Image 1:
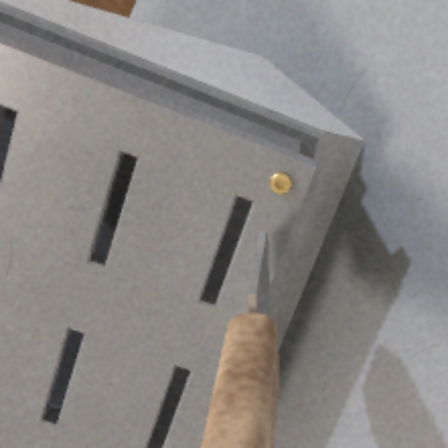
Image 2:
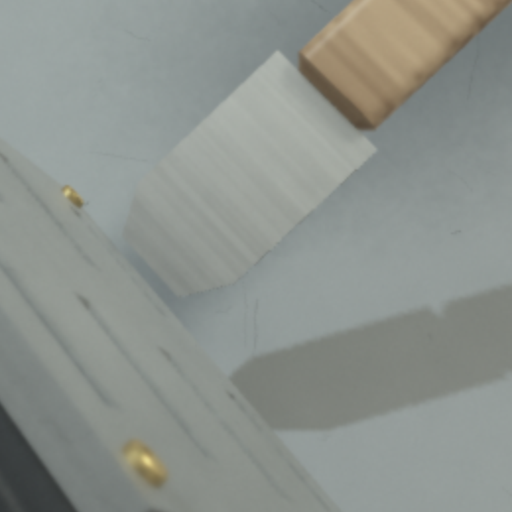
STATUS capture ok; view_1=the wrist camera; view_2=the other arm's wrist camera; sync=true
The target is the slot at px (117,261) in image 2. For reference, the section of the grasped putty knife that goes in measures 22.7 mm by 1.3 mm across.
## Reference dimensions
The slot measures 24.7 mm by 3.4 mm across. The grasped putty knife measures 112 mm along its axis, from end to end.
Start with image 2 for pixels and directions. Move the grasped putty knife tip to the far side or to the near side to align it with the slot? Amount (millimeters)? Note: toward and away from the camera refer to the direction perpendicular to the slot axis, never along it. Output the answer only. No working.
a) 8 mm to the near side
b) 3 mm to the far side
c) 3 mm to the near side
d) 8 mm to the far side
a

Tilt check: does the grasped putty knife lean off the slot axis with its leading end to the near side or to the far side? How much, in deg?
1° to the near side

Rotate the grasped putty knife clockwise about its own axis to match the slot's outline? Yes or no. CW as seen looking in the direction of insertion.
Yes

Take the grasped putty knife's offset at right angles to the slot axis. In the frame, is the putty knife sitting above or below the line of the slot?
Below

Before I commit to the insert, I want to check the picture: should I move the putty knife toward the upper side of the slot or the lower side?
Move it toward the upper side in the picture.

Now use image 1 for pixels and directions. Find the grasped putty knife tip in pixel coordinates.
(267, 270)

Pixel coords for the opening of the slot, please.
(225, 253)

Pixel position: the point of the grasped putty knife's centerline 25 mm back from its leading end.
(259, 320)

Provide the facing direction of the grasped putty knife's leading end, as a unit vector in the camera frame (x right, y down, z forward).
[0.00, -0.47, 0.88]

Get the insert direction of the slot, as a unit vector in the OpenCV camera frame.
[0.01, -0.47, 0.88]

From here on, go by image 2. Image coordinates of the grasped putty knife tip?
(150, 266)

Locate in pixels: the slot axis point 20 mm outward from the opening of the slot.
(210, 172)

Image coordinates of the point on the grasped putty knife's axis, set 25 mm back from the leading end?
(262, 160)

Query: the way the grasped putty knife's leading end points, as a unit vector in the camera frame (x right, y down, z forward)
[-0.72, 0.69, 0.08]

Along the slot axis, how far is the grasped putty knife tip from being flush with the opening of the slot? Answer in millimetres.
2 mm

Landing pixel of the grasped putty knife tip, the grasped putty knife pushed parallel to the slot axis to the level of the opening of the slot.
(139, 276)

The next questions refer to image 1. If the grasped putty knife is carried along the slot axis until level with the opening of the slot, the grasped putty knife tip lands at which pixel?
(268, 266)

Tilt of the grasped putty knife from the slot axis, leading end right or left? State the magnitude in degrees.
1° left

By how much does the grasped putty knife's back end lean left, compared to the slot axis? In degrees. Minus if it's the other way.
-1
